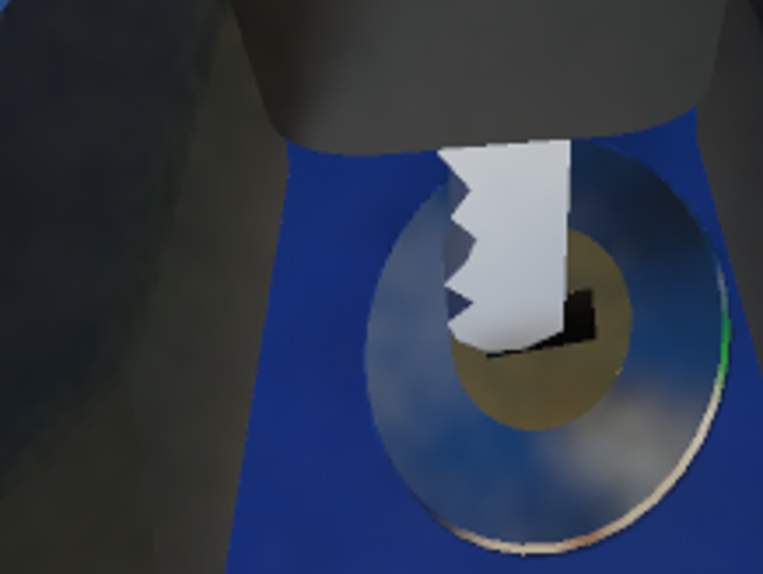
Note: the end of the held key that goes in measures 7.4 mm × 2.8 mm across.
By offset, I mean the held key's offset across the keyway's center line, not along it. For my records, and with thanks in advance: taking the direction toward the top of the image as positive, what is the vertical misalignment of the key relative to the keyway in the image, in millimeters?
-2.9 mm
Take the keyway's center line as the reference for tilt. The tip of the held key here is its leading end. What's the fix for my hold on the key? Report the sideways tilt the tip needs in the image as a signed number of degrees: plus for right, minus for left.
14.6°
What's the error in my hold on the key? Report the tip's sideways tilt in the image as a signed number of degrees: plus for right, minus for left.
-14.6°
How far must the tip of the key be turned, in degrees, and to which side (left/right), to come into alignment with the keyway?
14.6 degrees, right
